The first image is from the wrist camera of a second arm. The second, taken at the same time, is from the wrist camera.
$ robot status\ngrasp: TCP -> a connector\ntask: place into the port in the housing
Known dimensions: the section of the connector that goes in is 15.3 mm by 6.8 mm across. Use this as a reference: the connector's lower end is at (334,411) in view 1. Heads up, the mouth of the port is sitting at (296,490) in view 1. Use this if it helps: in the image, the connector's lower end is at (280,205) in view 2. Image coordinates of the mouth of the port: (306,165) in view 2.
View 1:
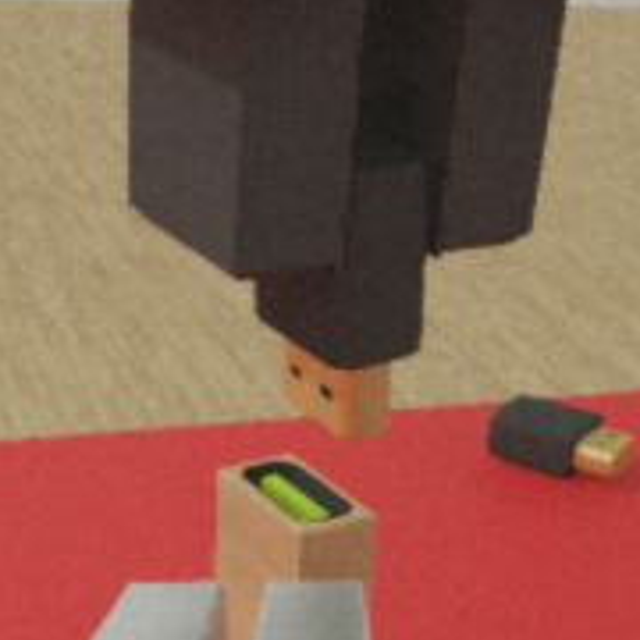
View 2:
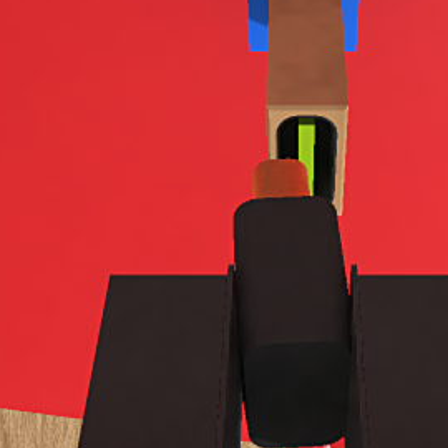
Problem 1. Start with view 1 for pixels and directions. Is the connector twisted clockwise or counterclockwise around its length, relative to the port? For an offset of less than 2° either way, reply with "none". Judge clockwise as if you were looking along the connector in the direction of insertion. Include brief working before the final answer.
Across its tip, its midline runs from (310,418) to (359,404)
Matched to the port, that would run from (310,418) to (359,404)
So it's rolled about 0°
=> none
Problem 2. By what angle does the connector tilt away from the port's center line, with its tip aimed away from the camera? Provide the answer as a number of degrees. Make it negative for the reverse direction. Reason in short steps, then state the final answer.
If it were straight, the connector would be seen about 67° from end-on
It's seen about 64° from end-on
Its rear end leans 67 - 64 = 3° toward the camera, so its tip points away from the camera
=> +3
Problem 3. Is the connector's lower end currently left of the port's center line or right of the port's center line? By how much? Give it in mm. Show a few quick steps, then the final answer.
Tip at (334,411), port at (296,490)
Gap along the axis ≈ 10.4 mm
Pushed straight in, it lands at (329,492)
Its miss has a component of 33.4 px right
Scale that way ≈ 8.36 px/mm
Offset = 33.4 / 8.36 = 4.0 mm
=> 4.0 mm right
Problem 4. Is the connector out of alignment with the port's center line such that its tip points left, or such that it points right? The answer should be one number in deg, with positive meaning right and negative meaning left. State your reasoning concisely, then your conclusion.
Tip at (334,411)
10 mm back along its center line: (336,330)
If it were straight, that would be at (340,329)
The difference has a component of 4.0 px left
At about 8.88 px/mm, that's 4.0 / 8.88 = 0.5 mm
Its rear end leans asin(0.5 / 10) = 3° that way, so its tip points right
=> +3
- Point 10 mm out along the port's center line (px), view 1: (300,412)
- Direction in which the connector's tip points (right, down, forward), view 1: [-0.03, 0.82, 0.57]
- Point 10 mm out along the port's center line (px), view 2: (306,216)
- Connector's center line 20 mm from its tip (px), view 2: (290,322)
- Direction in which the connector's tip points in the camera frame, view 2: [-0.07, -0.77, 0.64]
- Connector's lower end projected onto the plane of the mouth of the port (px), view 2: (281,153)
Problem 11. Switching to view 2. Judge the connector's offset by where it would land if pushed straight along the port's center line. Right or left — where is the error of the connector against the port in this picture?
Left
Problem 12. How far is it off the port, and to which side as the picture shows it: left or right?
3.4 mm to the left
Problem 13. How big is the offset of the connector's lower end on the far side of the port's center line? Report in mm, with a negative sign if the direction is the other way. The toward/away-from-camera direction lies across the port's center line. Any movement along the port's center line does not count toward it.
-2.1
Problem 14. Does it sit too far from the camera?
No.
